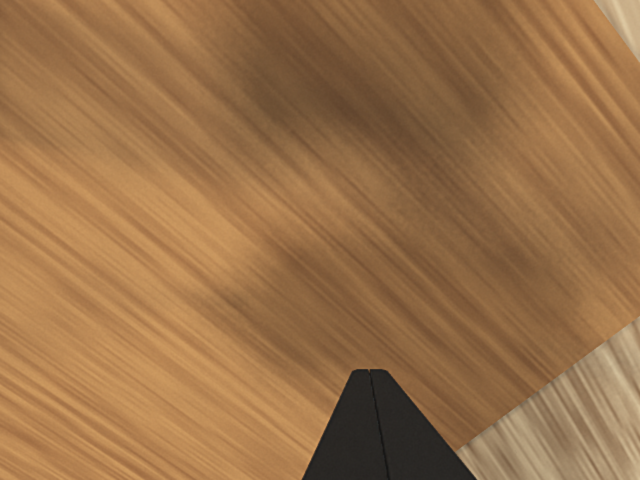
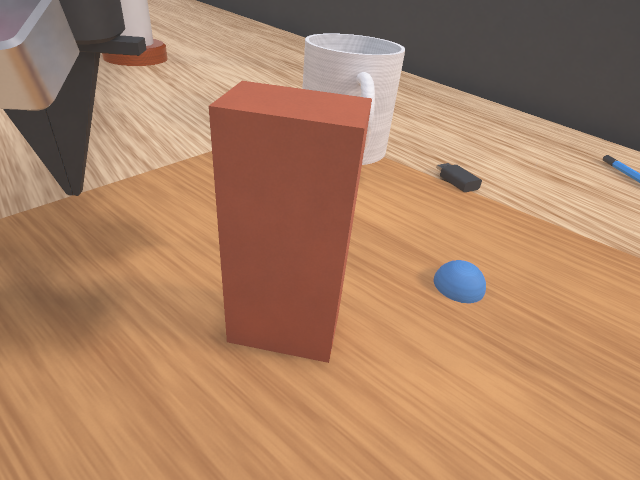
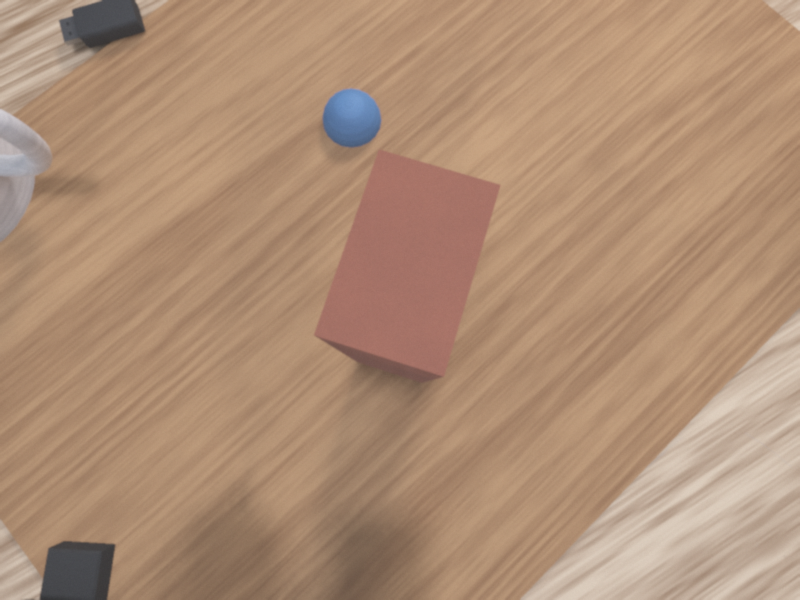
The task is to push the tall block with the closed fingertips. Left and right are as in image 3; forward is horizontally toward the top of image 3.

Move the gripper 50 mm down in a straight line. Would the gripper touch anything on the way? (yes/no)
yes
